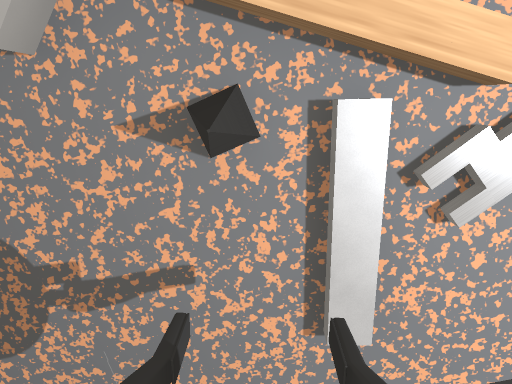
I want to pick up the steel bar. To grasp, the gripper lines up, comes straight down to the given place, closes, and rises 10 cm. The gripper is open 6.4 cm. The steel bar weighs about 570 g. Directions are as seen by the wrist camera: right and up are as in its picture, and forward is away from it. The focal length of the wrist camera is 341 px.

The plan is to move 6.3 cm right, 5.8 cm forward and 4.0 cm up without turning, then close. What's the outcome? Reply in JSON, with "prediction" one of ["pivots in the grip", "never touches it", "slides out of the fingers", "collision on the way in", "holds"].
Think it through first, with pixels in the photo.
Open fingertips: (307, 225) and (409, 228)
Their height above the table: 0.9 cm
Way in: clear.
The fingers overlap it by 0.6 cm from their tips.
Width at the pads: 3.0 cm
Once gripped, the pads press on it head-on.
Weight: about 570 g
Center of mass: (353, 230), 0.3 cm horizontally from the middle of where it's gripped
The pads can hold that.
Answer: {"prediction": "holds"}

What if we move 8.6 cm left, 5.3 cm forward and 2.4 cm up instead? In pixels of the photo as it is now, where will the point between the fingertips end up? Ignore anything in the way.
(119, 253)

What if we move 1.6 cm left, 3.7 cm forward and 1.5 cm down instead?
(230, 328)
